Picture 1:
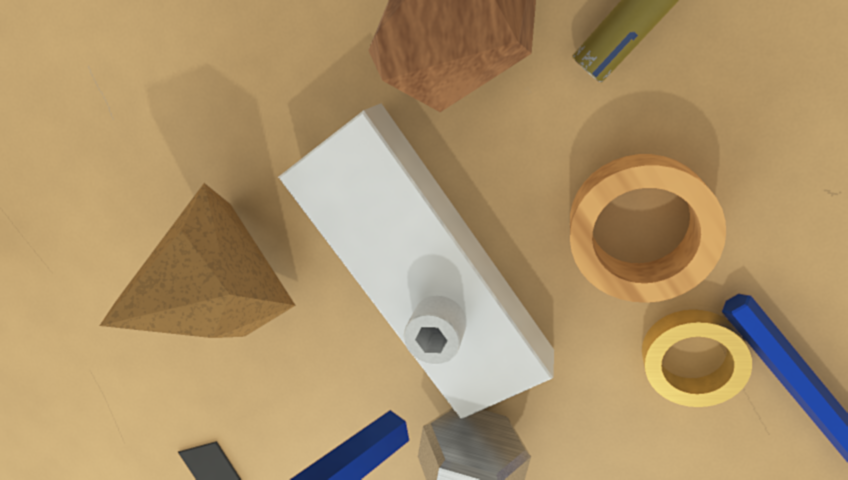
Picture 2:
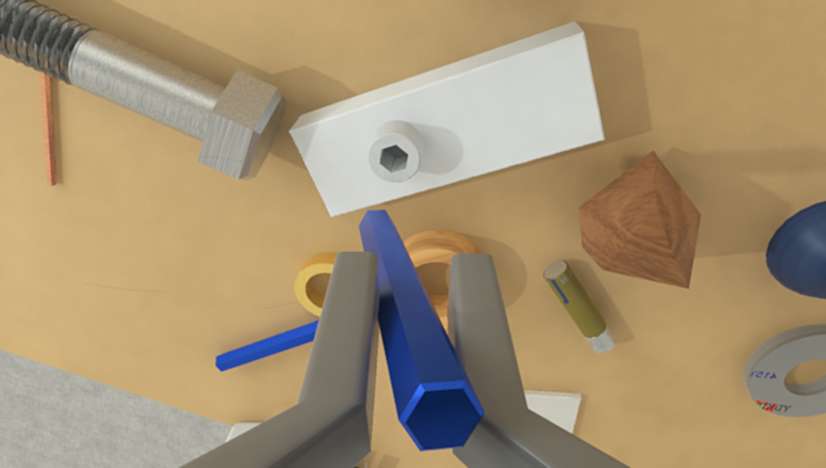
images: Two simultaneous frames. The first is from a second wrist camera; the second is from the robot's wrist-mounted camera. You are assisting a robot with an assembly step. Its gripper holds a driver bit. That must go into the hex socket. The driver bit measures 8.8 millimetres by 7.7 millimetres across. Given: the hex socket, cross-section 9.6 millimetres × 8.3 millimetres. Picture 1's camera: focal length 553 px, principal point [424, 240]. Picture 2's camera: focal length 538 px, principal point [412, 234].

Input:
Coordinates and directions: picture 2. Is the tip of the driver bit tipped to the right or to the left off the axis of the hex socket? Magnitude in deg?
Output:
Left, 8°
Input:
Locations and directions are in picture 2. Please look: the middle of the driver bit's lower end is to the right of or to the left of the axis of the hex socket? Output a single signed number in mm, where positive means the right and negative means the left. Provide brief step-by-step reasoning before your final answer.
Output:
Tip at [376, 224], hex socket at [393, 159]
Gap along the axis ≈ 37.9 mm
Pushed straight in, it lands at [394, 161]
Its miss has a component of 1.8 px to the right
Scale that way ≈ 3.29 px/mm
Offset = 1.8 / 3.29 = 0.5 mm
Answer: 0.5
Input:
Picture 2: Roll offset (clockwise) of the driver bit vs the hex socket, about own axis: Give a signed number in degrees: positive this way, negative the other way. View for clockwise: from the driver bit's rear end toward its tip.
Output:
21
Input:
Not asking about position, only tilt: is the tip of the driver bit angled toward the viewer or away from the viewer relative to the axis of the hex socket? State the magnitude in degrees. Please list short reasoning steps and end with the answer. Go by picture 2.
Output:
Tip at [376, 224]
50 mm back along its center line: [402, 299]
If it were straight, that would be at [332, 378]
The difference has a component of 78.5 px toward the viewer
At about 4.55 px/mm, that's 78.5 / 4.55 = 17.3 mm
Its rear end leans asin(17.3 / 50) = 20° that way, so its tip points away from the viewer
Answer: Away, 20°
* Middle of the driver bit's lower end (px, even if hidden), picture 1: [395, 428]
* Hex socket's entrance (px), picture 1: [431, 340]
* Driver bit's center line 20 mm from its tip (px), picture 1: [331, 475]
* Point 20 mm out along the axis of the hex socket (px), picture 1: [413, 381]
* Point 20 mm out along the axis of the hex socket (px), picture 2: [384, 188]
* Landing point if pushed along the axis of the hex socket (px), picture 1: [433, 338]
